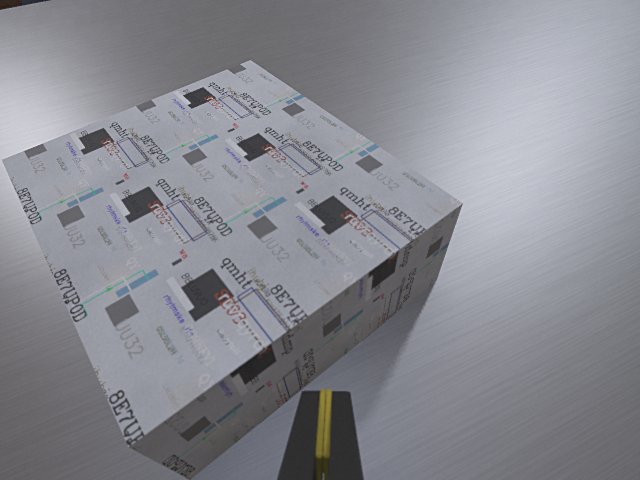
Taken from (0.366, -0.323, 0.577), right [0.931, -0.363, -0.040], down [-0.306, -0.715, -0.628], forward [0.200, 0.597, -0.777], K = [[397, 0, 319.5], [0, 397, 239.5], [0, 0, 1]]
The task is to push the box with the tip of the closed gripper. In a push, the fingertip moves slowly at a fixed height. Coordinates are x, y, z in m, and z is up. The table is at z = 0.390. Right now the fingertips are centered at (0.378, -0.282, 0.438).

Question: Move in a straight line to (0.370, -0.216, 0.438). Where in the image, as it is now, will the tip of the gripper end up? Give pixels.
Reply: (250, 260)

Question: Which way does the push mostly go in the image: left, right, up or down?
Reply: up

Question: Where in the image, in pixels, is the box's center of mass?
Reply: (227, 222)

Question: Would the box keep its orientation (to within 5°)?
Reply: Yes.
